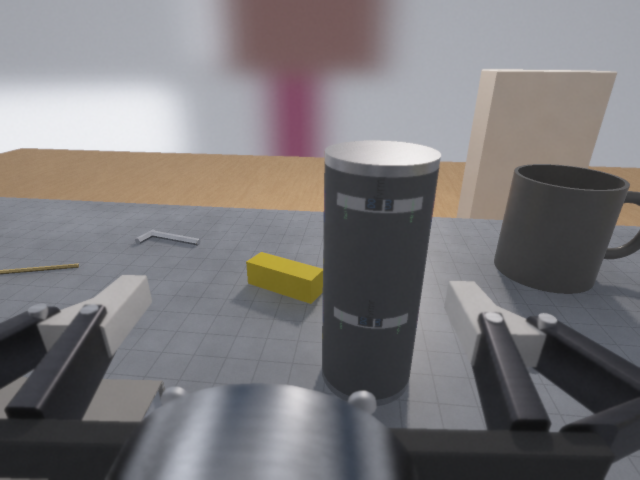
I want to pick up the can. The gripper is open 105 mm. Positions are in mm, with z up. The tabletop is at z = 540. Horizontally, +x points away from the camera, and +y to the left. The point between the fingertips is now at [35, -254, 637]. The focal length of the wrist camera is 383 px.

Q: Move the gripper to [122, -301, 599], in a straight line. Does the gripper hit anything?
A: No

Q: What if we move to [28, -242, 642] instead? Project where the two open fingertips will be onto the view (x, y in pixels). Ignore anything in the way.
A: [102, 287] and [418, 293]

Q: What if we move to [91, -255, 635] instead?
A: [198, 231] and [412, 235]
